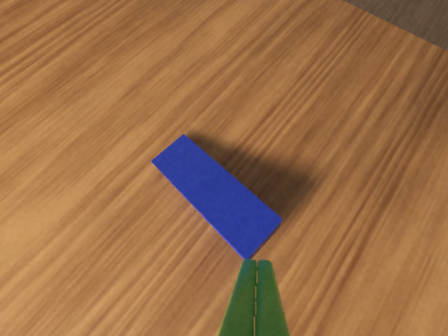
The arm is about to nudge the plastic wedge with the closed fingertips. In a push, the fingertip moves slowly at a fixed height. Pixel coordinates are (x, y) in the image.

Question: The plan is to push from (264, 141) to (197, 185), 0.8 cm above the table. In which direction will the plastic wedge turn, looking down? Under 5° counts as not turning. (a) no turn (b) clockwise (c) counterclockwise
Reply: c

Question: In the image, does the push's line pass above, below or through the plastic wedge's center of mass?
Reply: Above it

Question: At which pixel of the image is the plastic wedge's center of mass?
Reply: (224, 203)

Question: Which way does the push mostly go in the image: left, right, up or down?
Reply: left
